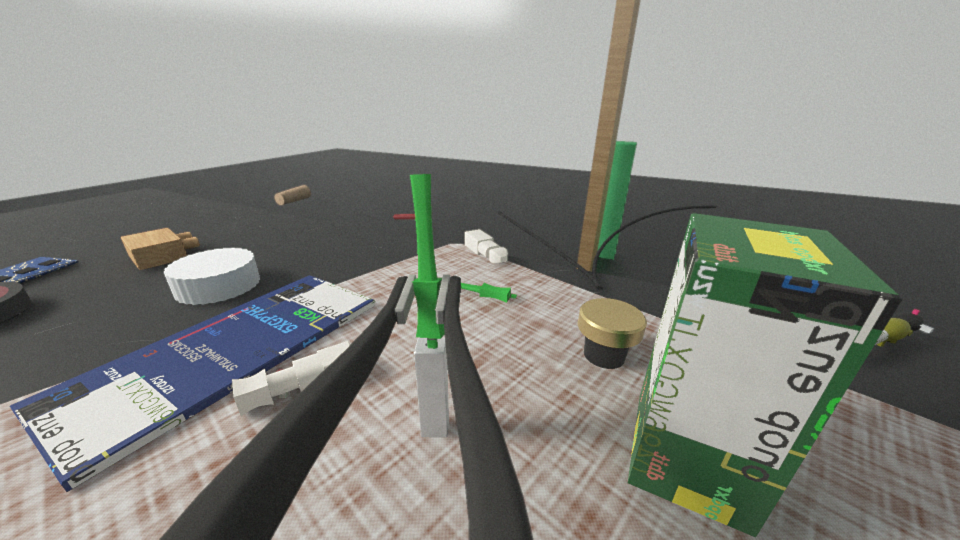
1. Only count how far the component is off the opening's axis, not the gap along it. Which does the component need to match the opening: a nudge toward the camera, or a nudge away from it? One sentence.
It needs a nudge away from the camera.
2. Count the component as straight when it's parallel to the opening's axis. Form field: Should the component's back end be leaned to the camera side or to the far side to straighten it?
The back end should be leaned 14.0° to the camera side.
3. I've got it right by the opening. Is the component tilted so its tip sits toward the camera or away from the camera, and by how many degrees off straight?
Tip toward the camera, 14.0°
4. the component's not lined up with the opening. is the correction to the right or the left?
to the left
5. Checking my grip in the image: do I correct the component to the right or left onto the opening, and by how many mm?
Left, 0.7 mm
